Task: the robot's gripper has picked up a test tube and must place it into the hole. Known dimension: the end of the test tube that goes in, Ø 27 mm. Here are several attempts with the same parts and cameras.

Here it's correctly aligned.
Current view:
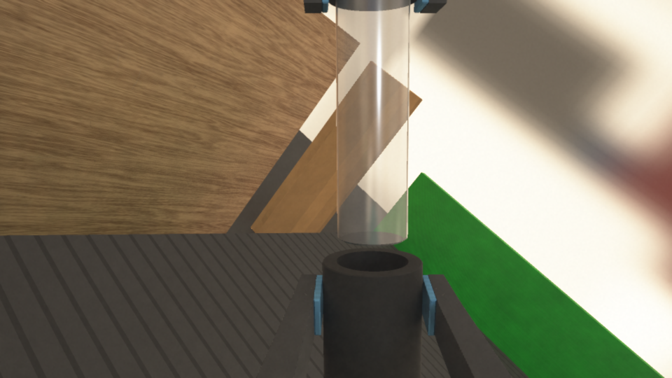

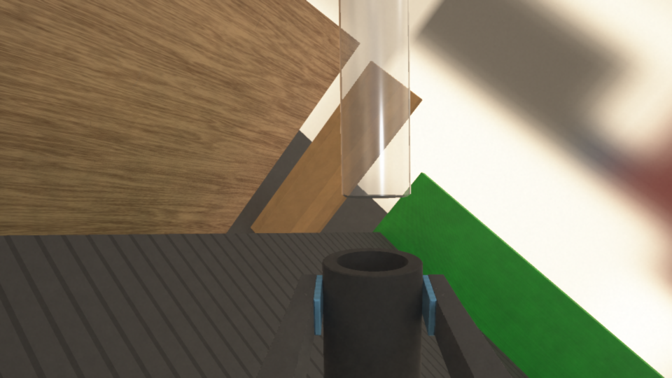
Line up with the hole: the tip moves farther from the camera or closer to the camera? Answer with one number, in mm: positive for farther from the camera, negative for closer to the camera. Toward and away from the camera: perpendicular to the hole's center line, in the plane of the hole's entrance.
-5

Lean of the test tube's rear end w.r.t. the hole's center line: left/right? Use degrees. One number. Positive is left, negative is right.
+1

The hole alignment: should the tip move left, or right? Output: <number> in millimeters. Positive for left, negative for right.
+1

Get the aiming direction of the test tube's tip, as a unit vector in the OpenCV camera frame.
[0.02, 1.00, 0.05]

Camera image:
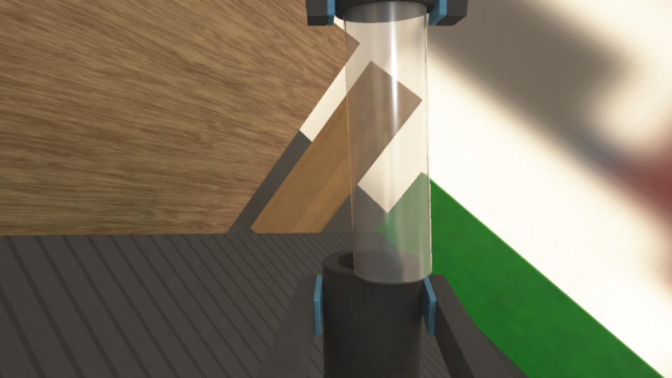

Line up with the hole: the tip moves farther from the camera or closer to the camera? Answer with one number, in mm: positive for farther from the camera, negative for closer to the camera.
+17

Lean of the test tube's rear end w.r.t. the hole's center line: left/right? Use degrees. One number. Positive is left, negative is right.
+2

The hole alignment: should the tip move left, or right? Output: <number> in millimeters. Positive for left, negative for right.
+8

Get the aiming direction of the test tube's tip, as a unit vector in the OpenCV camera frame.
[0.05, 0.99, 0.14]

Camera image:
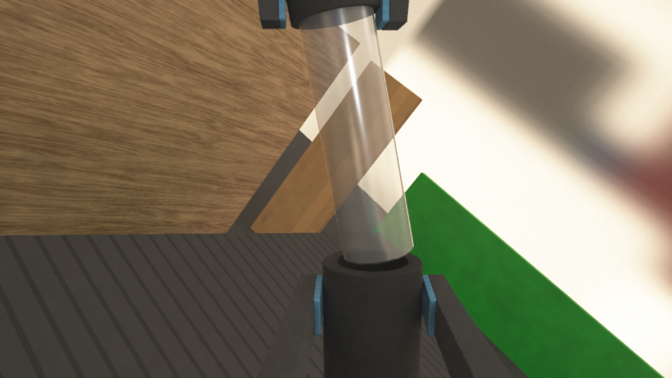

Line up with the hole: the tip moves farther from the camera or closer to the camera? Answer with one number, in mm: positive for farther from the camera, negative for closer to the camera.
+2

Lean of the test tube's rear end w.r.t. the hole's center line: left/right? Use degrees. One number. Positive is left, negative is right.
+10

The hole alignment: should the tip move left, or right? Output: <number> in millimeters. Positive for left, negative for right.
+3

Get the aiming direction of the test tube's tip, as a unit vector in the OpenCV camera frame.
[0.19, 0.97, 0.15]

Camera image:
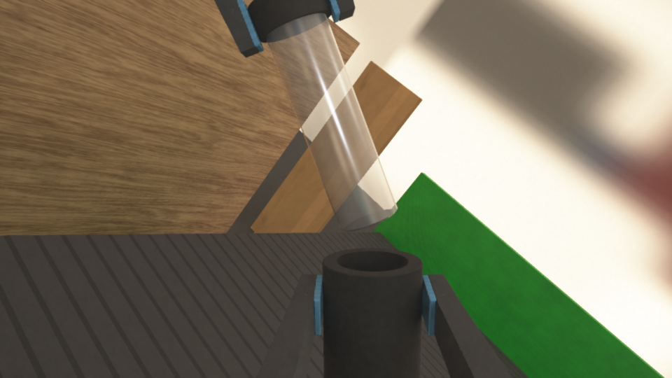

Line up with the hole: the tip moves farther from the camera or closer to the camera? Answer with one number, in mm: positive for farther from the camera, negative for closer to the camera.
-27

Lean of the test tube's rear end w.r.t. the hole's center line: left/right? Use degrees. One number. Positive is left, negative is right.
+20

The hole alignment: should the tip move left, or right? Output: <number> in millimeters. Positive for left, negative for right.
-1

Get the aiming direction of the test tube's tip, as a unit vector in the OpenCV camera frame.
[0.36, 0.92, 0.13]
